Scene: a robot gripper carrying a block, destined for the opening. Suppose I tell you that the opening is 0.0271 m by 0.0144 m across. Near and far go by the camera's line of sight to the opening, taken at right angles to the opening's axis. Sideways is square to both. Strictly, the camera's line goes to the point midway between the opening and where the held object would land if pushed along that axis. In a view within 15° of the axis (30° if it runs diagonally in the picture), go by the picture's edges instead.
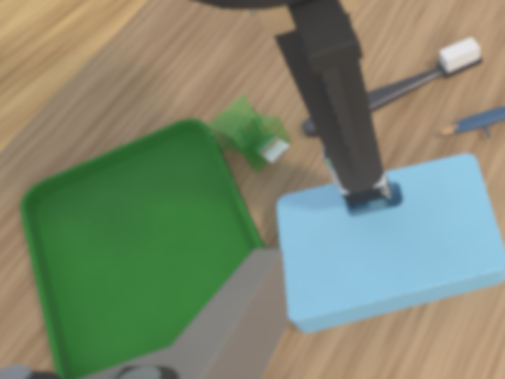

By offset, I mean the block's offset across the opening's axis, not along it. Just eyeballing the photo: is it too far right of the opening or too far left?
It's too far left.

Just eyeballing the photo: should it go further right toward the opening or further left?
It should go further right.

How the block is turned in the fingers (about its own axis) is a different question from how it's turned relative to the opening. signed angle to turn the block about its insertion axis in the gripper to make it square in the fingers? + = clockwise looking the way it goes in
-12°

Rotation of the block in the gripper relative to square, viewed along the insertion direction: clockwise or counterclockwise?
Clockwise

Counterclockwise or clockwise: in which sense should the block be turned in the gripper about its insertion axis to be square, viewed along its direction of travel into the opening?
Counterclockwise
